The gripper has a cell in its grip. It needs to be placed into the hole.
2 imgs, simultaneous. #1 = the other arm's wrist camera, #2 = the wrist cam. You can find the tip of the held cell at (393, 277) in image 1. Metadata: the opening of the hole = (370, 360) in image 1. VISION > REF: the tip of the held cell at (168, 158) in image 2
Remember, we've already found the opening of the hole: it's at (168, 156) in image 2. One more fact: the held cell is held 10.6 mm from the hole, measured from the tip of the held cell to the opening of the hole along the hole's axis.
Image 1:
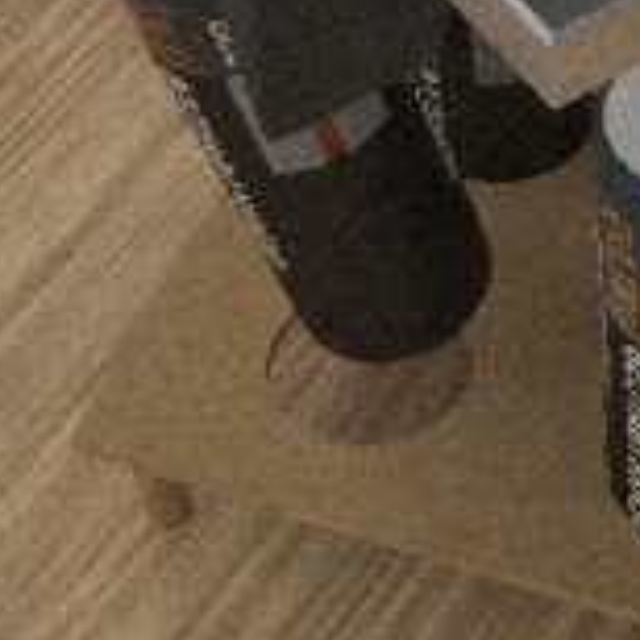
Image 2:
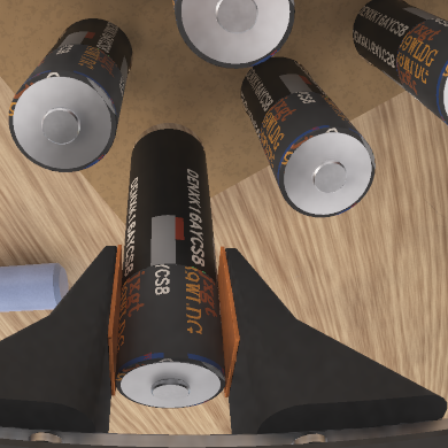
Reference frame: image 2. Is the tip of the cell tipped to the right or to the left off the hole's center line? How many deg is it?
0.7 degrees right
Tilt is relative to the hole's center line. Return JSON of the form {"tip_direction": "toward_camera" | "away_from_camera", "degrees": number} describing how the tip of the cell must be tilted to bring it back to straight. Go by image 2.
{"tip_direction": "away_from_camera", "degrees": 11.1}
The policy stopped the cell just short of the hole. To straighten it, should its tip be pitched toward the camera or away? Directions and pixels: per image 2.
Its tip should be pitched away from the camera.
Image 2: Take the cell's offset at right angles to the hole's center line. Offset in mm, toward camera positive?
4 mm
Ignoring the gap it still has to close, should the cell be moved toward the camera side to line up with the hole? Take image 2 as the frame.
No
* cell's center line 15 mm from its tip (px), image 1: (354, 196)
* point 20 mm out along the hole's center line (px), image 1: (349, 239)
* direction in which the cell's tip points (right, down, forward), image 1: [0.20, 0.53, 0.82]
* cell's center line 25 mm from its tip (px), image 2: (169, 220)
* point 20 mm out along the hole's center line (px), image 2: (169, 188)
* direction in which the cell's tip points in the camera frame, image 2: [0.01, -0.72, 0.69]
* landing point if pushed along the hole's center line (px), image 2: (167, 143)
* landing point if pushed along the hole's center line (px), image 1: (403, 339)
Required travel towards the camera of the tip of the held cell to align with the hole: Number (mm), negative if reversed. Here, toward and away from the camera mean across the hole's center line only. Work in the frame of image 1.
2
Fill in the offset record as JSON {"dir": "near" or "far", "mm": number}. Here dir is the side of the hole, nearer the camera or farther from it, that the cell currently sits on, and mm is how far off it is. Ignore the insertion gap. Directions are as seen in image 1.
{"dir": "far", "mm": 2}
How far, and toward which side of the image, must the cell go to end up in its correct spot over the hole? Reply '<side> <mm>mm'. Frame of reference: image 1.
left 4mm
